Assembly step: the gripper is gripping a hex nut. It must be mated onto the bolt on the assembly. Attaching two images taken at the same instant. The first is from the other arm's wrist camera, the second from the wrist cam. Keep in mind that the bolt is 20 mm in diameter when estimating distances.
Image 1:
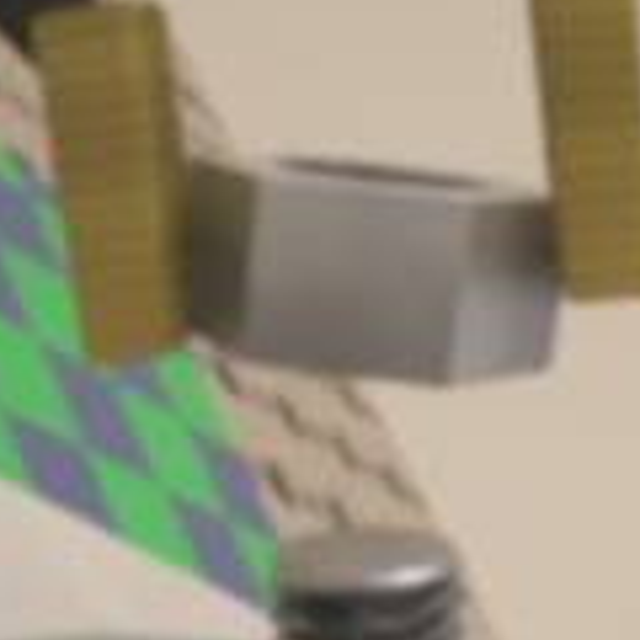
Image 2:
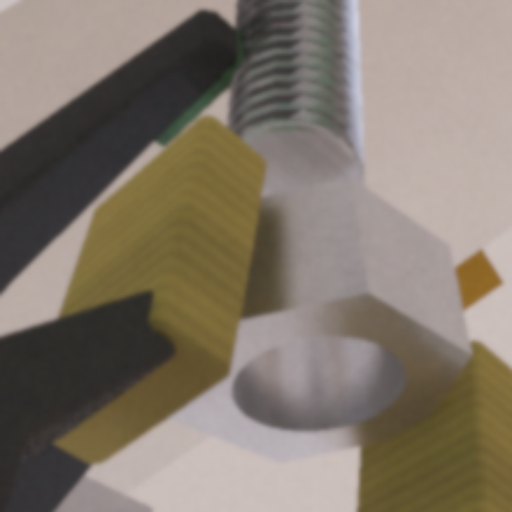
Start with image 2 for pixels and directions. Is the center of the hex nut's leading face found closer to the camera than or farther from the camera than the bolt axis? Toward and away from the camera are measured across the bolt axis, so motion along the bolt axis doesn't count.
closer

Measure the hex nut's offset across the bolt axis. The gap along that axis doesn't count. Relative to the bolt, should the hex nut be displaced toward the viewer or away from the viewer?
Away from the viewer

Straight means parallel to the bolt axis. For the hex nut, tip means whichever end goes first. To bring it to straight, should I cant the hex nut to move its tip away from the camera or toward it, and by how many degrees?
Tip away from the camera, 6°

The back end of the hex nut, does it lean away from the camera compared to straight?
Yes

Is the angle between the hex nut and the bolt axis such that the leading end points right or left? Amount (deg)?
6 degrees left

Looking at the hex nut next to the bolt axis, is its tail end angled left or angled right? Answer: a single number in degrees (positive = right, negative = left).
6

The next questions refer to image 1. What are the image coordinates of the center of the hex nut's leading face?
(360, 347)

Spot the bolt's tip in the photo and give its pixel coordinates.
(364, 550)

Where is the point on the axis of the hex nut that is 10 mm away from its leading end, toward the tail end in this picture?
(373, 246)

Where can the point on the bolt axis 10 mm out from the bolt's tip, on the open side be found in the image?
(361, 451)

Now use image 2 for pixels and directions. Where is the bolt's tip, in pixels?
(294, 182)

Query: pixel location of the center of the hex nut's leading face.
(306, 274)

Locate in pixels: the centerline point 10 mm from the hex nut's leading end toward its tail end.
(314, 339)

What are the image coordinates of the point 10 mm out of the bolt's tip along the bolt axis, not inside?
(293, 232)

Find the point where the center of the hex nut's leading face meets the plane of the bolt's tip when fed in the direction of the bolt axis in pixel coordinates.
(307, 172)

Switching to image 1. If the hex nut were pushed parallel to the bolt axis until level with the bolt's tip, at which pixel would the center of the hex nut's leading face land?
(366, 543)
